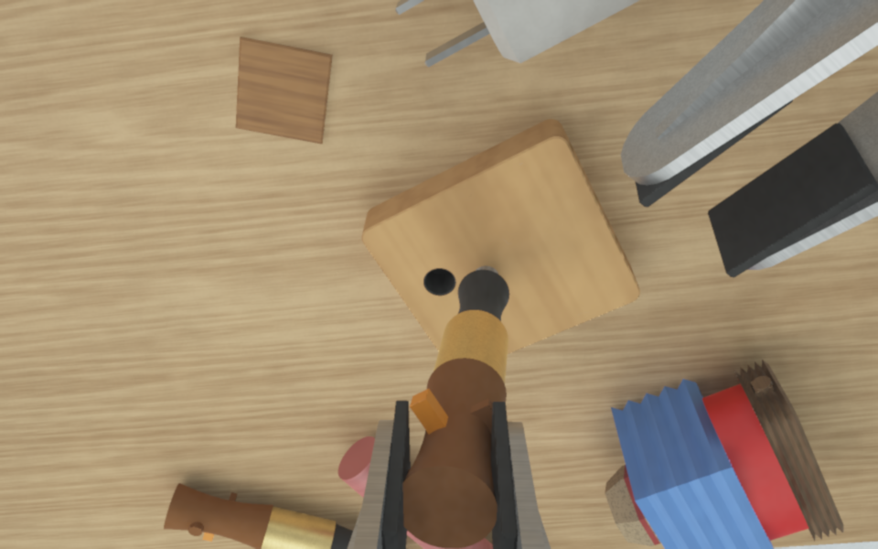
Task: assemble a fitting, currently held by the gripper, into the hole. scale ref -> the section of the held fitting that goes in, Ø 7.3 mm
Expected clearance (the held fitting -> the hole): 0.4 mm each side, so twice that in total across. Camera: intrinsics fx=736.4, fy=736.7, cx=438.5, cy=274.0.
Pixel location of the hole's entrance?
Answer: (439, 282)
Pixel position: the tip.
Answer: (486, 278)
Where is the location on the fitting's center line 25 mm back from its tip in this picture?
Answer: (479, 318)
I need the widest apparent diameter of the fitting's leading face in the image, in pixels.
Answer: 27
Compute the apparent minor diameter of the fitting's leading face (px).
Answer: 25
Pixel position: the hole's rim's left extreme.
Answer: (424, 282)
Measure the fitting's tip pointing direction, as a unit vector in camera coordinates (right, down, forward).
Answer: [0.13, -0.38, 0.92]
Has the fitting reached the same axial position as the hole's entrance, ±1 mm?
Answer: yes
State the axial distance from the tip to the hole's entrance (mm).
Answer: 1
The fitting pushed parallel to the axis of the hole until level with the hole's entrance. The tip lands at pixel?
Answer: (486, 276)
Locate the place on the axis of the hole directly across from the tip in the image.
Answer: (439, 283)
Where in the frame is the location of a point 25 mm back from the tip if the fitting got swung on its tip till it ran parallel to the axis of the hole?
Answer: (489, 334)
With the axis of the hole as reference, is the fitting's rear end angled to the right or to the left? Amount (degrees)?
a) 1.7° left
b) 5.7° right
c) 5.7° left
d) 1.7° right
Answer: c
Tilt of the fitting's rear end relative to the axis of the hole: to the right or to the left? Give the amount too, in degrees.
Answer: 5.7° left
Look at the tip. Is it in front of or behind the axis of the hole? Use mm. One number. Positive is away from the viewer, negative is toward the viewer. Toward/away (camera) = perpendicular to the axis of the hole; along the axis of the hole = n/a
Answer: -2
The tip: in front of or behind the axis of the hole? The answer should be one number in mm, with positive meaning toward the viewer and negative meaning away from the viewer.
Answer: +2
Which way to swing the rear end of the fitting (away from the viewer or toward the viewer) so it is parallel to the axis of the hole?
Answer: away
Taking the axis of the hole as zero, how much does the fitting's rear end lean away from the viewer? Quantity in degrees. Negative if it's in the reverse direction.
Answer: -9.6
